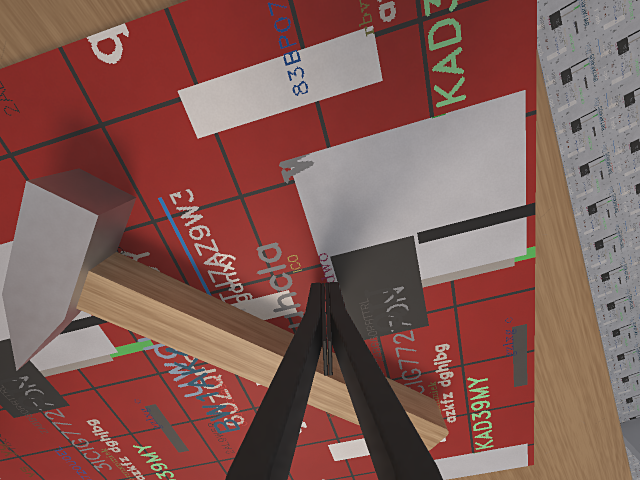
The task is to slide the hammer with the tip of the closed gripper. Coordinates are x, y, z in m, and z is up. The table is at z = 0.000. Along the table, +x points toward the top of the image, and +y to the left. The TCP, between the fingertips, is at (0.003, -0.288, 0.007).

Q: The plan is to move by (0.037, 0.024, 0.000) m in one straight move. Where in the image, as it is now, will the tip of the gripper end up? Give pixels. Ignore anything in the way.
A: (270, 225)

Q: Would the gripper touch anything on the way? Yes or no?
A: No

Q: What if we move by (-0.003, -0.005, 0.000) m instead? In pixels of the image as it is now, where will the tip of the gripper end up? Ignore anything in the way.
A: (334, 302)
